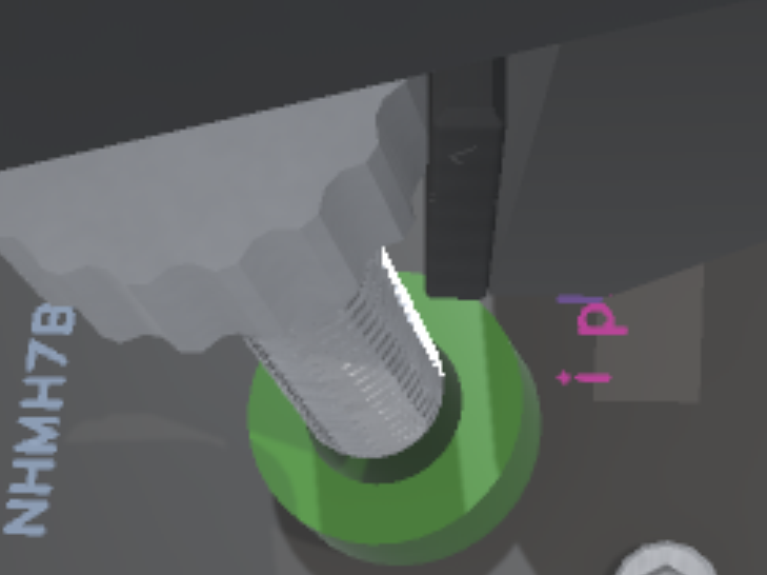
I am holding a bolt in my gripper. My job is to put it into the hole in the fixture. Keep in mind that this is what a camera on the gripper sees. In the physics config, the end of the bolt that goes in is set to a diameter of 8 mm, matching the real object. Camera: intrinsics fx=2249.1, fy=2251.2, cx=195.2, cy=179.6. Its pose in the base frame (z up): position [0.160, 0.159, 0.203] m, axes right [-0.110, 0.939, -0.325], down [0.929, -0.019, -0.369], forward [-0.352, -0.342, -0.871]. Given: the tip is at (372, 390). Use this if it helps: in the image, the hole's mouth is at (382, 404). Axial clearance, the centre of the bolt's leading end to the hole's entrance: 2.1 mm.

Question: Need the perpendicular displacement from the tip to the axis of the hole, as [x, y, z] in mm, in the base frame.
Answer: [0.2, 0.0, 0.0]
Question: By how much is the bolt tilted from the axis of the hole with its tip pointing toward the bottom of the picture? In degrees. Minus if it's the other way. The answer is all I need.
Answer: 1
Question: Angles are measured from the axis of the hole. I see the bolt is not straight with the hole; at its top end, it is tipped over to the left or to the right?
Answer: It is tipped to the right.
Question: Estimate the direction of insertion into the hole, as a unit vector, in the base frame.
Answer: [0.00, 0.00, -1.00]
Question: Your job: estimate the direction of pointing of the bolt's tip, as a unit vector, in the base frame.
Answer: [0.02, -0.07, -1.00]
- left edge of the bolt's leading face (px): (303, 395)
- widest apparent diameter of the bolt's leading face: 143 px
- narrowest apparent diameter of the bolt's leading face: 133 px
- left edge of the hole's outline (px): (304, 412)
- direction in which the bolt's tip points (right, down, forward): [0.26, 0.39, 0.88]
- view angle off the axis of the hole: 22°
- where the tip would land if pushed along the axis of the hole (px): (382, 401)
